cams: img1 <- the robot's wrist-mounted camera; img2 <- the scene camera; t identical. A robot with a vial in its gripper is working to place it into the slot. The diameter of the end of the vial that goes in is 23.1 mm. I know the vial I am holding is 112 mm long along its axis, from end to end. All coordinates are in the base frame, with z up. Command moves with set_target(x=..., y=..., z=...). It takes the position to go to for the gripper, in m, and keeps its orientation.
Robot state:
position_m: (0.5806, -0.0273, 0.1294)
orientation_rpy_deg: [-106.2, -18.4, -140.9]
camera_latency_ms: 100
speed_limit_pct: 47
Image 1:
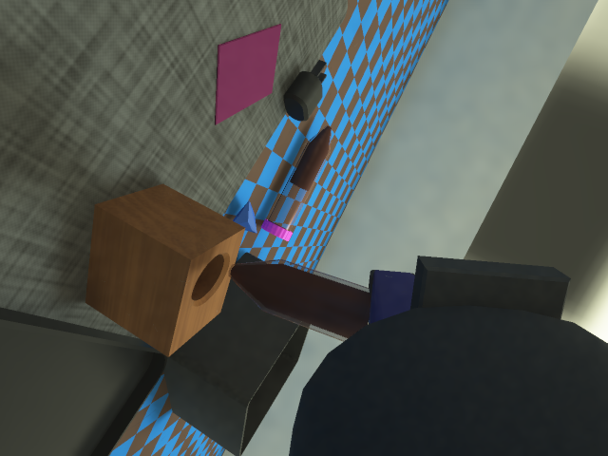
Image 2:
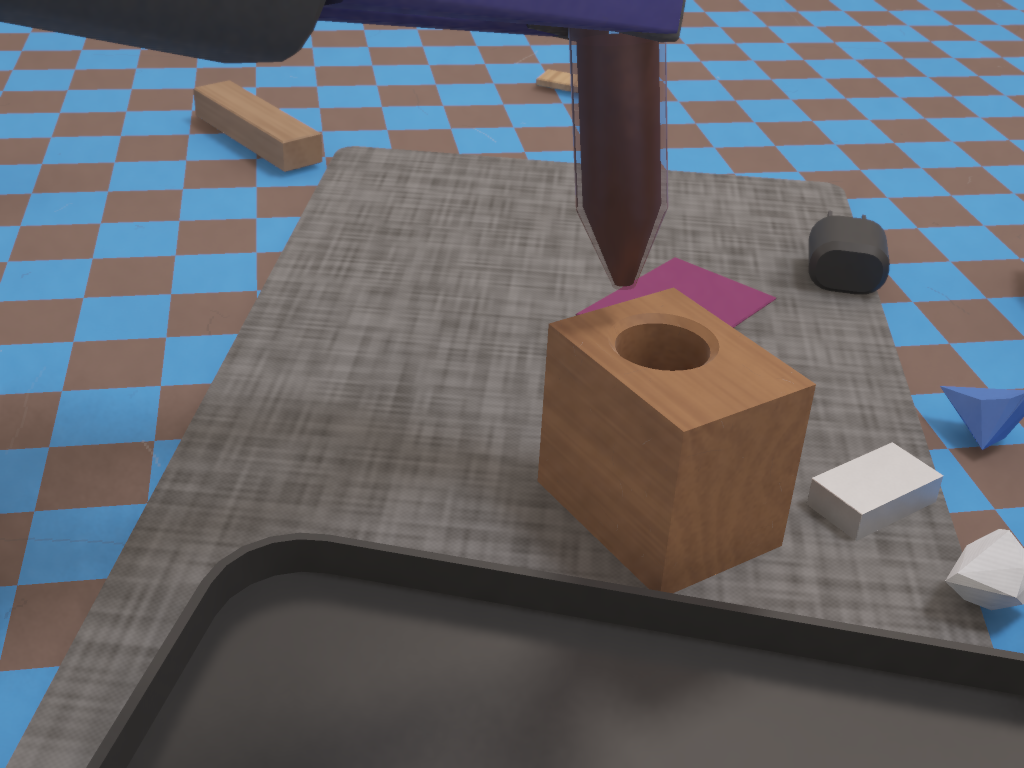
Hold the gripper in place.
set_target(x=0.5806, y=-0.0273, z=0.1294)

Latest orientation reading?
[-106.2, -18.4, -140.9]
